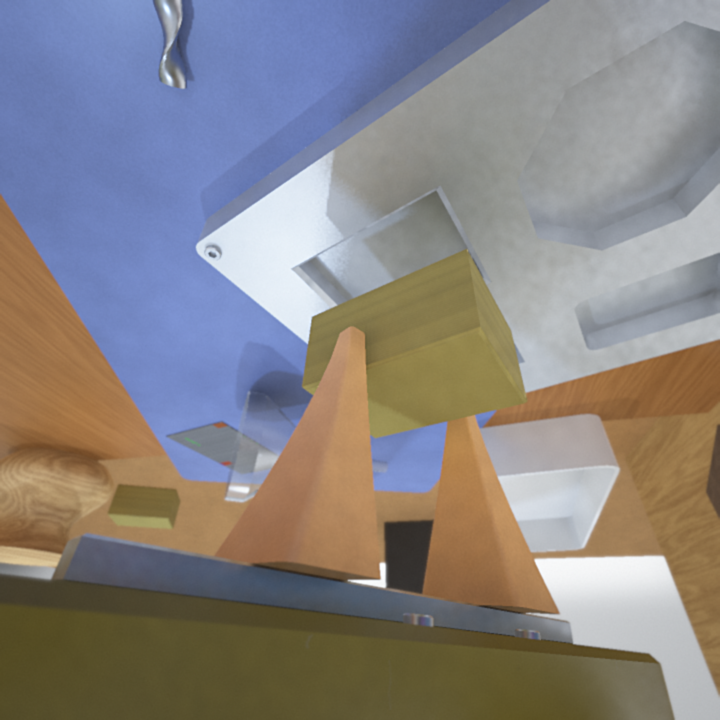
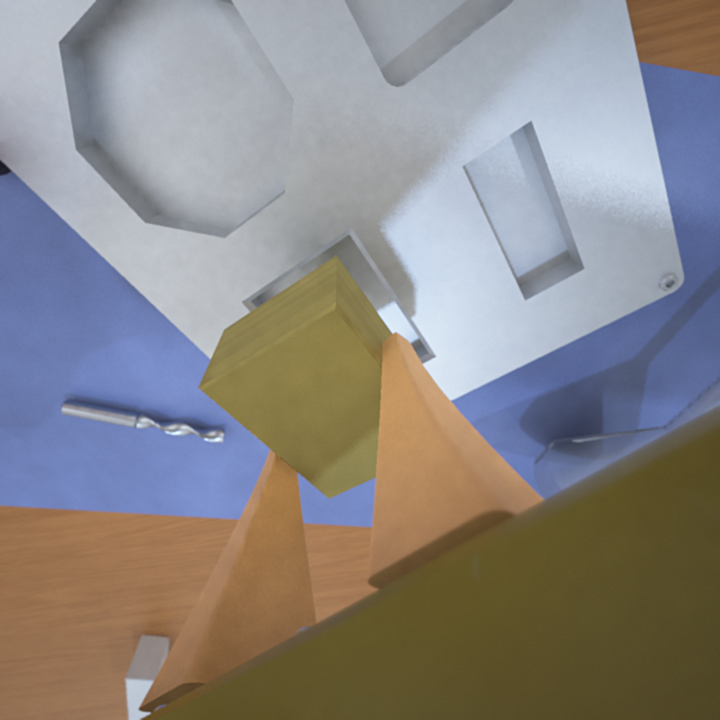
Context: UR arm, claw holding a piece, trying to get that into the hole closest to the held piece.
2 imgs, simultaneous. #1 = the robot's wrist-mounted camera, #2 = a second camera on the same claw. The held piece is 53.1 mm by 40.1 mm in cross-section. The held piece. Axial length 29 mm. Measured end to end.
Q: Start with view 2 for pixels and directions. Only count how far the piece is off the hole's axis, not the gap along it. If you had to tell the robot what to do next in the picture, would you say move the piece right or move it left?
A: I'd say move it right.
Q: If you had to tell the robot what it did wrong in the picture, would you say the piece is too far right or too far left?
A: I'd say it's too far left.
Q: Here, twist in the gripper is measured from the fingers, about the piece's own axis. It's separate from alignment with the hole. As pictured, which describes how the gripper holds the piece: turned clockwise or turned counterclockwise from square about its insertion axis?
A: It's held turned clockwise from square.
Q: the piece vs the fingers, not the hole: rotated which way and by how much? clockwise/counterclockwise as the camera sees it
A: clockwise, 15°
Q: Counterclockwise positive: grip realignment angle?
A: +15°
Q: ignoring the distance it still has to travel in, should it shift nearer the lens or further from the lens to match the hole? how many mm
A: further from the lens, 5 mm
